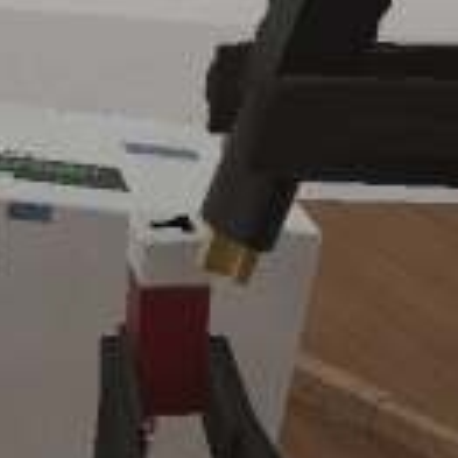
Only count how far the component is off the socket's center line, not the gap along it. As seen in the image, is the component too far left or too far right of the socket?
Too far right
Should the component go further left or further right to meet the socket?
left
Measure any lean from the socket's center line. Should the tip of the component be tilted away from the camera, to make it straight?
Yes
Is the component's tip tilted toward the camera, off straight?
Yes.
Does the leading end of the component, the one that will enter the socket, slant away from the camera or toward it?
toward
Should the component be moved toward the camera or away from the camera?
away from the camera
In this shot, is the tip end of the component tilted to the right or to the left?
It's tilted to the left.
